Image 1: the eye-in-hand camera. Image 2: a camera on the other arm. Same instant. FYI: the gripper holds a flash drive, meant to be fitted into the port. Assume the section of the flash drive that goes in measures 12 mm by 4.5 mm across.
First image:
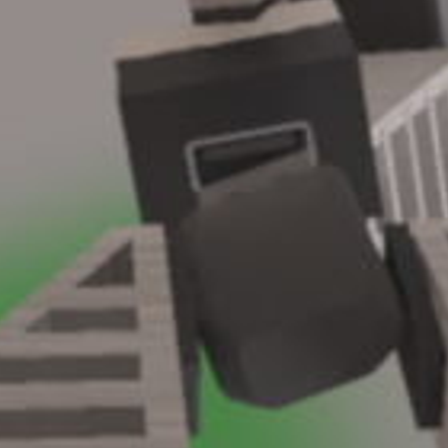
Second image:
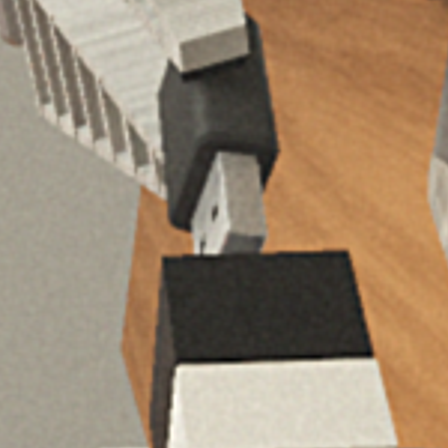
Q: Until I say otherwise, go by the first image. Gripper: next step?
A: Turn the flash drive 10° clockwise, as seen from its back end. Then push it straight in.
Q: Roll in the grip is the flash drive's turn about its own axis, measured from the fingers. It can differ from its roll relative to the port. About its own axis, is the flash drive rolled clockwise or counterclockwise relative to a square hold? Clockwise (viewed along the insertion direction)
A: Counterclockwise
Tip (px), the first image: (259, 188)
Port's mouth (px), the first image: (251, 157)
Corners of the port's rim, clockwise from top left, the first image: (190, 146), (305, 125), (312, 168), (198, 189)
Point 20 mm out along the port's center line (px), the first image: (269, 232)
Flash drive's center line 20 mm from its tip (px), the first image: (282, 264)
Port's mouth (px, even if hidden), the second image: (243, 337)
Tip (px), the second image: (233, 270)
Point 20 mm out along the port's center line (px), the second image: (219, 199)
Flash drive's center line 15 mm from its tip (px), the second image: (221, 170)
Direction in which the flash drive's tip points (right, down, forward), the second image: [0.03, 0.69, -0.72]
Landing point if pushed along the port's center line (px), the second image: (245, 337)
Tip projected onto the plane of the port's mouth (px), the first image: (251, 156)
